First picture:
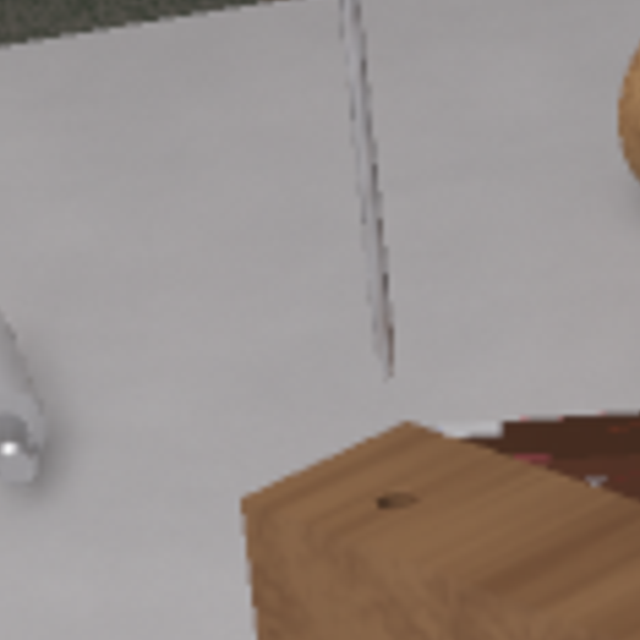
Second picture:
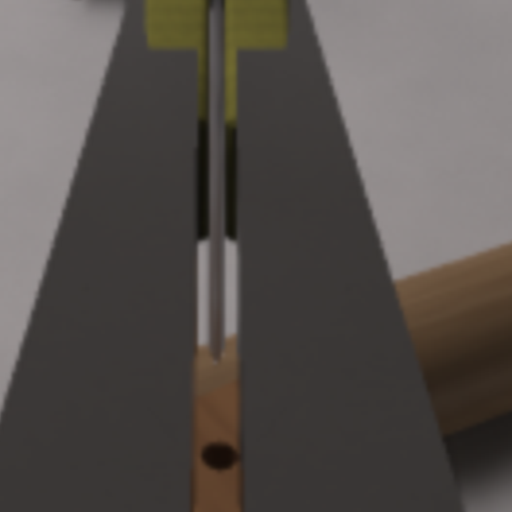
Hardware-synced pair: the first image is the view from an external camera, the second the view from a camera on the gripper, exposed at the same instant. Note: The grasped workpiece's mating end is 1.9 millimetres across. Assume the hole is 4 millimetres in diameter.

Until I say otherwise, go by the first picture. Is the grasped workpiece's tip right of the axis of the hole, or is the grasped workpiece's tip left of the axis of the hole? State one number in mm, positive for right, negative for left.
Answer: 0.3
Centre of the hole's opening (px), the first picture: (397, 499)
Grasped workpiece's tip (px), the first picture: (387, 378)
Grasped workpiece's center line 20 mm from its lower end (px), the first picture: (368, 186)
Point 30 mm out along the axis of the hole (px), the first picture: (368, 214)
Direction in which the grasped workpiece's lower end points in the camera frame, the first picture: [0.04, 0.91, 0.41]
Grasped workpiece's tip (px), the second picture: (216, 364)
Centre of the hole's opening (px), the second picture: (220, 455)
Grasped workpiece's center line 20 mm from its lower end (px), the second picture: (216, 213)
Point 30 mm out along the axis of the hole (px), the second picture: (220, 235)
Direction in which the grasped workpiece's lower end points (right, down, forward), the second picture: [0.00, 0.90, 0.43]
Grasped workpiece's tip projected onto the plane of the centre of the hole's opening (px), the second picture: (216, 457)
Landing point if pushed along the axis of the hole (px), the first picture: (400, 500)
